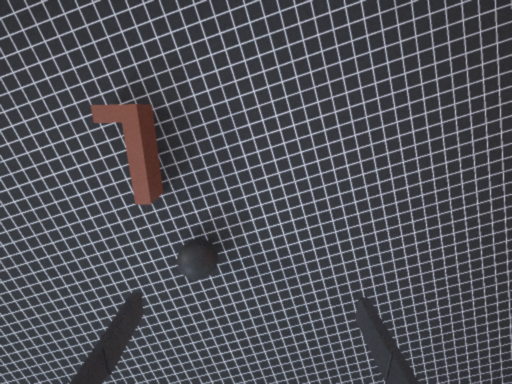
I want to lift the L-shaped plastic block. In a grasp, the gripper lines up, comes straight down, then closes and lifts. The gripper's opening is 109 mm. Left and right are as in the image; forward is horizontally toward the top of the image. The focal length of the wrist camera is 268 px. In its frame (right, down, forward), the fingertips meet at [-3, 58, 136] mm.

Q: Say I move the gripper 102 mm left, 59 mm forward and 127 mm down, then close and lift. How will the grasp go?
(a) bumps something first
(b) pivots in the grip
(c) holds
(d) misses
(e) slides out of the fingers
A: c

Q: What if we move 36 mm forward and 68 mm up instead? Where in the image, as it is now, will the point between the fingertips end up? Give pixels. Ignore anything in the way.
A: [243, 383]

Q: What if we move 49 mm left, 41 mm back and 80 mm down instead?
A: [194, 279]
